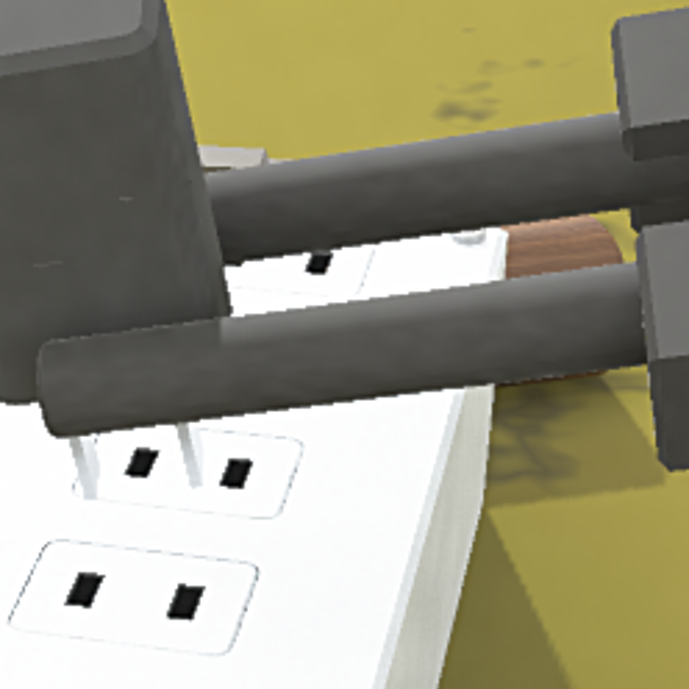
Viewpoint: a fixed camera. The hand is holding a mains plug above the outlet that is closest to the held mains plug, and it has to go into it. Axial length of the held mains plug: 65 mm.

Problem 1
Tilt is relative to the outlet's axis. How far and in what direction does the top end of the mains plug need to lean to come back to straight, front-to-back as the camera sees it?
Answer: 11° away from the camera

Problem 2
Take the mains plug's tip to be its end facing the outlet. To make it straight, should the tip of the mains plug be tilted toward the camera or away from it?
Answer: The tip should be tilted 11° toward the camera.

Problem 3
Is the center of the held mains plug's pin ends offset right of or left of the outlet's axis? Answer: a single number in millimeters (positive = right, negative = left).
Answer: 1

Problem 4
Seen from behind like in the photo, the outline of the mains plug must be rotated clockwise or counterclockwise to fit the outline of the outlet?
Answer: clockwise

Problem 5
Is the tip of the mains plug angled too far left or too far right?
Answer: Too far right

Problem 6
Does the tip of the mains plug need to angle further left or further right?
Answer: Further left

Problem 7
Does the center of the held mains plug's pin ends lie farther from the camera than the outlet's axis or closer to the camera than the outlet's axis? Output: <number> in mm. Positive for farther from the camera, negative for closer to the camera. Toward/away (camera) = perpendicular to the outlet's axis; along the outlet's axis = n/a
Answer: -2

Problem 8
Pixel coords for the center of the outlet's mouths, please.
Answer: [134, 595]

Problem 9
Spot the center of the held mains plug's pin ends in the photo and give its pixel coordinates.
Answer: [145, 479]

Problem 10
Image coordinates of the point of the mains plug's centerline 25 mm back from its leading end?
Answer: [102, 315]

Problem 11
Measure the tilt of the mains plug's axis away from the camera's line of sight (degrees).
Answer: 50

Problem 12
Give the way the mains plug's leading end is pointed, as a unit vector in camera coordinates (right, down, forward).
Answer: [0.26, 0.69, 0.67]

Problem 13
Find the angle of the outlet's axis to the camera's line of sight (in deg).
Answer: 58

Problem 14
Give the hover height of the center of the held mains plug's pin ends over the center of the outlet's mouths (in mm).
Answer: 18

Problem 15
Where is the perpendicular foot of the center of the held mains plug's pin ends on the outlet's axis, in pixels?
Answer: [136, 471]

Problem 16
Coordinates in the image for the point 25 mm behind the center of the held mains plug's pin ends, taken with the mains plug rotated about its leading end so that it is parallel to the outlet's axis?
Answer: [148, 289]

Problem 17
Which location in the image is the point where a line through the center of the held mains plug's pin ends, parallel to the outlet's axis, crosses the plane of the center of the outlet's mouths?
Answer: [143, 604]

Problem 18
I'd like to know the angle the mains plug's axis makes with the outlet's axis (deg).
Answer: 16
